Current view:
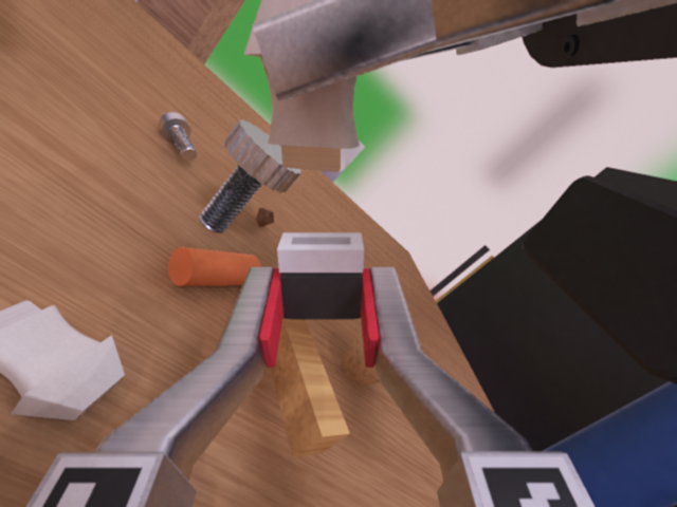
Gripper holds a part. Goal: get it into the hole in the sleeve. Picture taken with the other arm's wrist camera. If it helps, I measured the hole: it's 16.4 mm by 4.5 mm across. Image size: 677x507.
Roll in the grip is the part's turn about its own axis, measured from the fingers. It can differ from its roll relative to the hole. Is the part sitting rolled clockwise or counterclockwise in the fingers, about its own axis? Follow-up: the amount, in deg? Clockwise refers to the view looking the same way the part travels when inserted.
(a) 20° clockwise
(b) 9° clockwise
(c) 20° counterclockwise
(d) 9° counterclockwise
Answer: a
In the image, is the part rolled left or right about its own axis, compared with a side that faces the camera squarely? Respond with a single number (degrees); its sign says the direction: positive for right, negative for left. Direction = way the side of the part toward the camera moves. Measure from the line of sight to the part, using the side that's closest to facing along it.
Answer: -23
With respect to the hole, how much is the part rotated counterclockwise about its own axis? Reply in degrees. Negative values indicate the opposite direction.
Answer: -20
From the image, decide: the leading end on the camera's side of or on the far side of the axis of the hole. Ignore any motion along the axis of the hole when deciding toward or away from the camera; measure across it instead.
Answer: far side
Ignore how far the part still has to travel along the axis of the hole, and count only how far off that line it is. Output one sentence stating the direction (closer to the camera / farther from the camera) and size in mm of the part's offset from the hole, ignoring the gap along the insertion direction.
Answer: The part is 2.6 mm farther from the camera.
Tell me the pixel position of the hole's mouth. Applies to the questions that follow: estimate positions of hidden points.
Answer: [321, 240]
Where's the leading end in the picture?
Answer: [313, 168]
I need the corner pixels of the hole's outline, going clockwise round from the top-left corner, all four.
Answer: [292, 237], [350, 237], [351, 244], [291, 244]
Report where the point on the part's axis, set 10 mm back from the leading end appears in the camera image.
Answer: [312, 126]
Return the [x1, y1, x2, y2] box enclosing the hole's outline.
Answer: [291, 237, 351, 244]
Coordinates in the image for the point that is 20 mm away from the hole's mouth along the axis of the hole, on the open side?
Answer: [319, 167]
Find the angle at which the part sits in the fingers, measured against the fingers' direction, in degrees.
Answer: 73
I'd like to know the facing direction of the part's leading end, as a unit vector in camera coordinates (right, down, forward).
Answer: [0.00, 0.88, 0.48]
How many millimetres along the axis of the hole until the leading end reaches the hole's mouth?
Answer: 19.3 mm
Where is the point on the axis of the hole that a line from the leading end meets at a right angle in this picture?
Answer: [320, 170]
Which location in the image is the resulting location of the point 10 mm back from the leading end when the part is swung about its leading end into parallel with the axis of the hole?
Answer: [312, 126]
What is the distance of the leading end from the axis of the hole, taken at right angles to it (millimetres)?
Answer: 3.0
